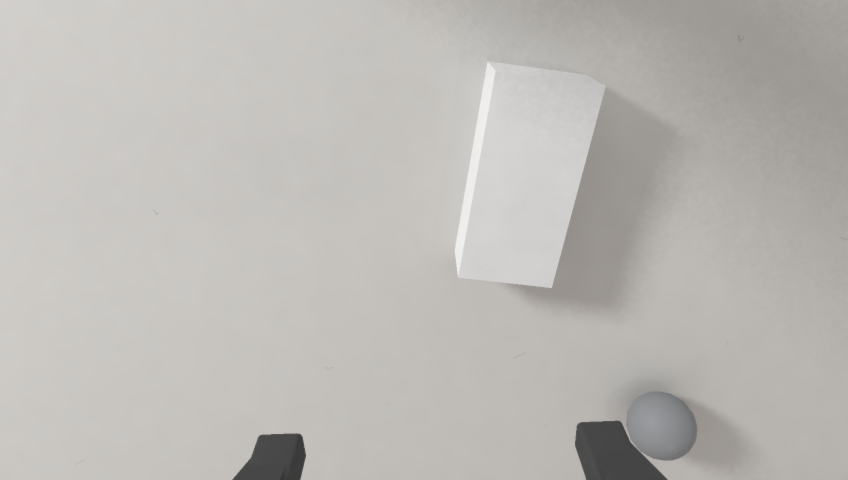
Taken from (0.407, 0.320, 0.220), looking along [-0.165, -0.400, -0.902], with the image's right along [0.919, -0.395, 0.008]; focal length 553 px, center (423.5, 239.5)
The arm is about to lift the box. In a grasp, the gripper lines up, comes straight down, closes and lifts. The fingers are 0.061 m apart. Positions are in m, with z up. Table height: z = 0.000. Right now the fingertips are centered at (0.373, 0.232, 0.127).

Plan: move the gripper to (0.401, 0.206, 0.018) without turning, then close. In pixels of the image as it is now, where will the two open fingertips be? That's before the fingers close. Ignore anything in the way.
(444, 265) and (591, 259)

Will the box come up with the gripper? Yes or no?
Yes

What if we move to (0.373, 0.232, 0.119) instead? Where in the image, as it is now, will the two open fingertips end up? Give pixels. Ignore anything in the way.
(310, 419) and (566, 409)

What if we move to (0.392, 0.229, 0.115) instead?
(390, 392) and (642, 382)

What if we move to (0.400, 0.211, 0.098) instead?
(446, 387) and (664, 378)
